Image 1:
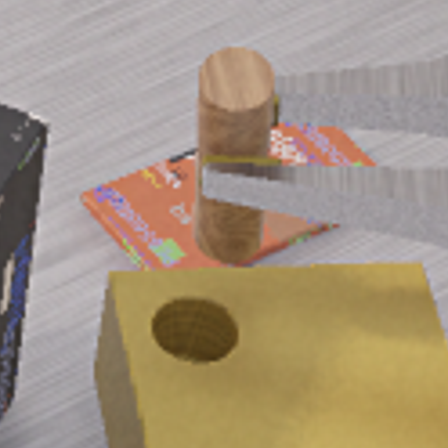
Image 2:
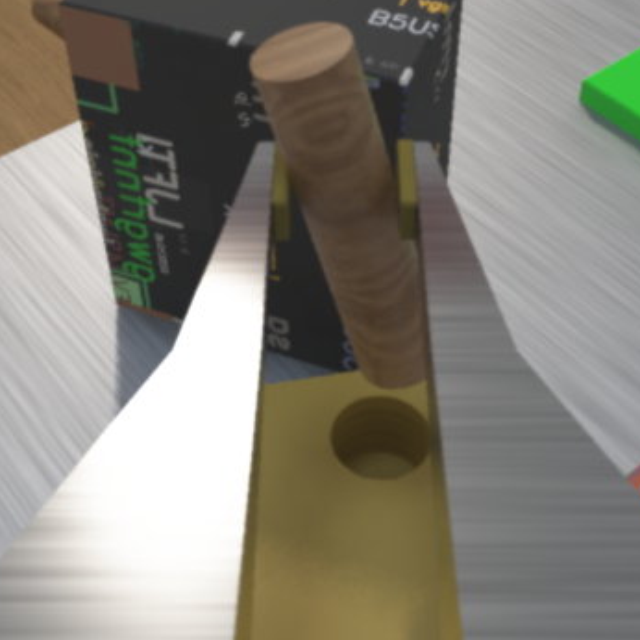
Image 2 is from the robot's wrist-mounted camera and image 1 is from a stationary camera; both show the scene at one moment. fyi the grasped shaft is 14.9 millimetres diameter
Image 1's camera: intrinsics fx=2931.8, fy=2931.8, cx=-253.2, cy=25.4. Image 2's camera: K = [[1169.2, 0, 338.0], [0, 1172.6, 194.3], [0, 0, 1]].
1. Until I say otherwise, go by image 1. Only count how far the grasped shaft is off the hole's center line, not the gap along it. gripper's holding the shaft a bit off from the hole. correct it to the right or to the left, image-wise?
to the left
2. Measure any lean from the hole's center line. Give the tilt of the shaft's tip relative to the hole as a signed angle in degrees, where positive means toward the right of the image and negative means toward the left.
+4°
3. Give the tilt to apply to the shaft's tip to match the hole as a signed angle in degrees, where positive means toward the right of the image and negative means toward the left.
-4°
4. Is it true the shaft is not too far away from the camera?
No
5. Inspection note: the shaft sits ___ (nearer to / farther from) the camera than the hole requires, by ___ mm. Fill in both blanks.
Farther from, 3.3 mm
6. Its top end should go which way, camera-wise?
Away from the camera.
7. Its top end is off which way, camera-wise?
Toward the camera.
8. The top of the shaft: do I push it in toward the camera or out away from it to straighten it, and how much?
Out away from the camera, 16 degrees
